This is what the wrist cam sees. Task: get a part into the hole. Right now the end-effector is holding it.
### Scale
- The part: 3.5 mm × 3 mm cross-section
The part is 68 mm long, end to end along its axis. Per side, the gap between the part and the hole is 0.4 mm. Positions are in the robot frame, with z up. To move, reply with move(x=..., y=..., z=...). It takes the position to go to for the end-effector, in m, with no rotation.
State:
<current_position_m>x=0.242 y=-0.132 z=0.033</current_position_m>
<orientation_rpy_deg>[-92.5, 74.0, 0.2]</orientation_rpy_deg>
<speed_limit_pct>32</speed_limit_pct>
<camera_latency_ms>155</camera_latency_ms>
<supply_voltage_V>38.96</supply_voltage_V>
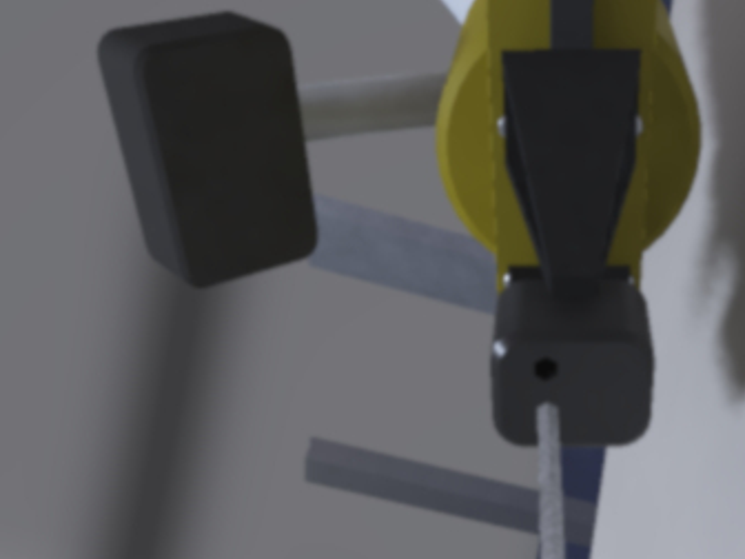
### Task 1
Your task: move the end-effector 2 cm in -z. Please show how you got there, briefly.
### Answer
Now at x=0.242 y=-0.132 z=0.033
Move by x=0.000 y=0.000 z=-0.020
x: 0.242 + 0.000 = 0.242
y: -0.132 + 0.000 = -0.132
z: 0.033 - 0.020 = 0.013
So: move(x=0.242, y=-0.132, z=0.013)
